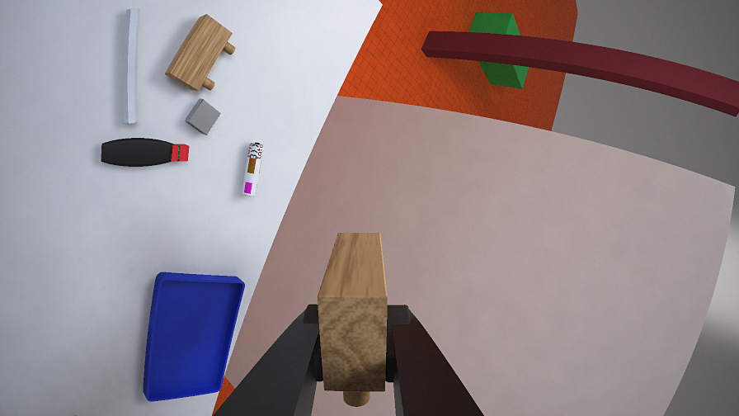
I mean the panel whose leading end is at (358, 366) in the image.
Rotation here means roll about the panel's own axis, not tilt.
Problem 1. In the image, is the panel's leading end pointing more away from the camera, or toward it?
away
